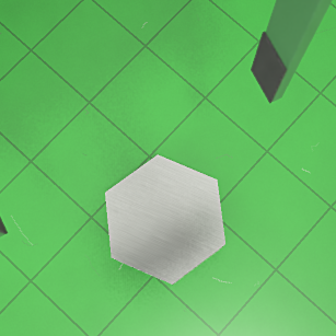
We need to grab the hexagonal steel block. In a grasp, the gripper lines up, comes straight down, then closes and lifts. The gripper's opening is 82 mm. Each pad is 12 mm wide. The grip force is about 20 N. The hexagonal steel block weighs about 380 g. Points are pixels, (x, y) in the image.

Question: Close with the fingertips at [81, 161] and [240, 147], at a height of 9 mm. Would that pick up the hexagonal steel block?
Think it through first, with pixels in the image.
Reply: Way in: clear.
The fingers overlap it by 9 mm from their tips.
They meet a corner or a slope.
That's too steep for friction to hold.
Answer: No.
